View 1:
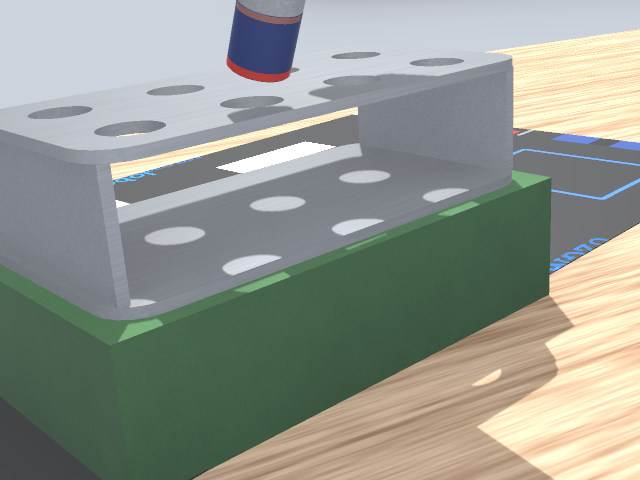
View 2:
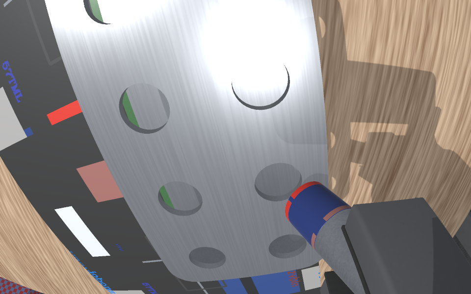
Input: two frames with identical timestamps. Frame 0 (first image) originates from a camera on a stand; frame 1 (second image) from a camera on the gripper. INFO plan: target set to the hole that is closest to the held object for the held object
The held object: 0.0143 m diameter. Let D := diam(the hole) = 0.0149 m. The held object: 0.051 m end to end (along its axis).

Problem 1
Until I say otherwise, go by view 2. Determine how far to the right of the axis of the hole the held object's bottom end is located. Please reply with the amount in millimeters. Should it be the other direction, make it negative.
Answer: 6.3

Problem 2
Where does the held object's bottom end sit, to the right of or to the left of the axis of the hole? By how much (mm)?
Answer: right, 6.3 mm

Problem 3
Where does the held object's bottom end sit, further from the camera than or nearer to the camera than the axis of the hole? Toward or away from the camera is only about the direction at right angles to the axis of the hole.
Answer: further

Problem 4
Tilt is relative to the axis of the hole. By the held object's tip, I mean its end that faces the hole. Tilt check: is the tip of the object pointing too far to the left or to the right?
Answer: left
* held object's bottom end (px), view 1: (258, 68)
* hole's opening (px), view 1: (251, 101)
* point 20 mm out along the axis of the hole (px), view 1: (243, 12)
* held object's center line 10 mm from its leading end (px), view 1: (266, 26)
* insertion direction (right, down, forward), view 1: [0.07, 0.94, 0.33]
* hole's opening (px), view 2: (278, 183)
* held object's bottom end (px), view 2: (305, 202)
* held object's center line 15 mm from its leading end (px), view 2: (337, 232)
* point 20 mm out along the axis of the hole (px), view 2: (288, 230)
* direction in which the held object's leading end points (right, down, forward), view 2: [-0.35, -0.36, 0.87]
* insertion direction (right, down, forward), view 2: [0.00, -0.49, 0.87]
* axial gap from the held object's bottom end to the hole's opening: 8.4 mm
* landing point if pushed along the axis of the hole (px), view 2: (300, 185)
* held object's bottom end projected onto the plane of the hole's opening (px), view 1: (261, 106)
